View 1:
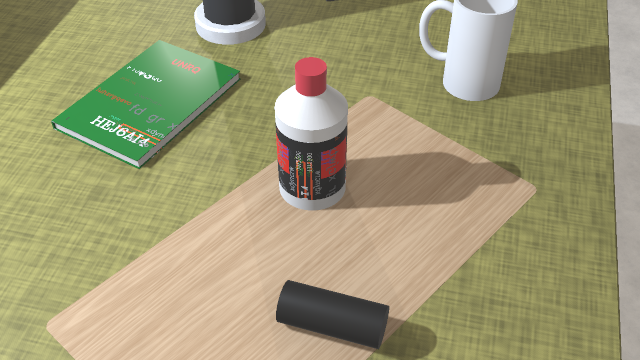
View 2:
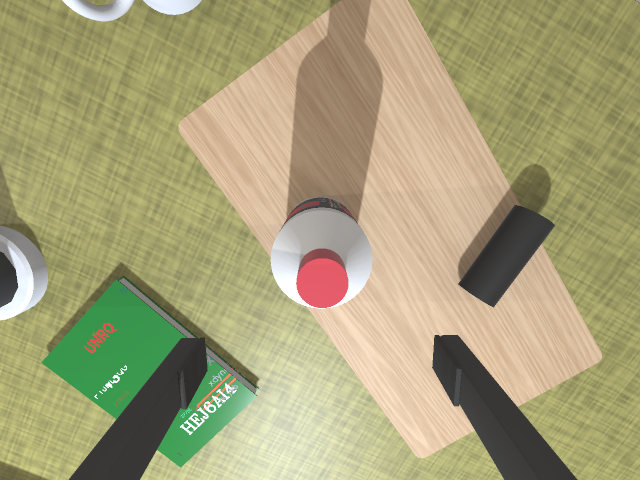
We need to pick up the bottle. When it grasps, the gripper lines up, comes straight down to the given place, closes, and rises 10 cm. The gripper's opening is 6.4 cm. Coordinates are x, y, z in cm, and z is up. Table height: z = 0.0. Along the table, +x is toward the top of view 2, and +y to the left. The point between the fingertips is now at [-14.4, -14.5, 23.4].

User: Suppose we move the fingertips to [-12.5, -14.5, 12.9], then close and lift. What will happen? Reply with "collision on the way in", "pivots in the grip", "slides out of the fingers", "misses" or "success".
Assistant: misses

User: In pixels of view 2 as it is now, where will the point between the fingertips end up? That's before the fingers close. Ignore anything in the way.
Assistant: [319, 223]

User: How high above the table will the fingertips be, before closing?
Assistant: 12.9 cm
